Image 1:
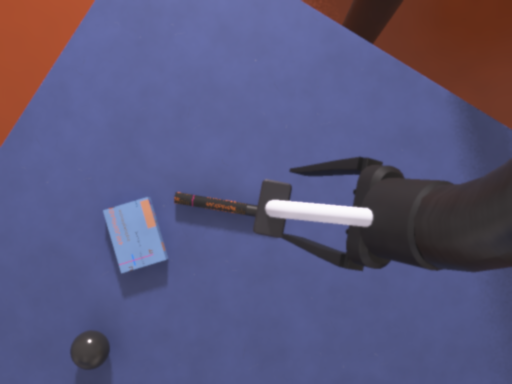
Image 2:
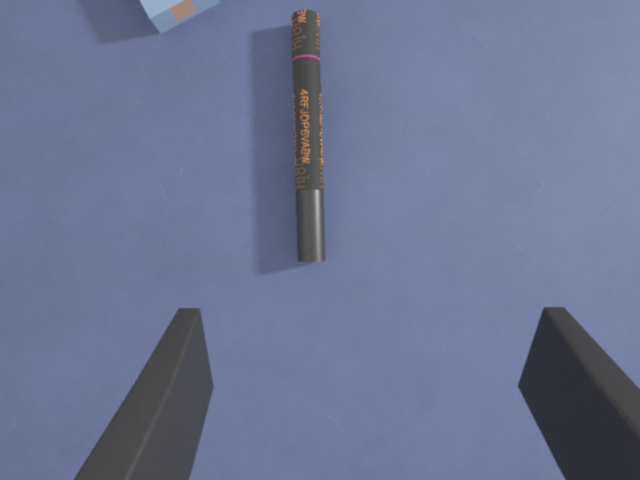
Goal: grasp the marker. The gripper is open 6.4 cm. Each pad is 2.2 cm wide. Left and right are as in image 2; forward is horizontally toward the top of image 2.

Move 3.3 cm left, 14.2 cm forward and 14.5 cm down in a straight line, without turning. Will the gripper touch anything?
No
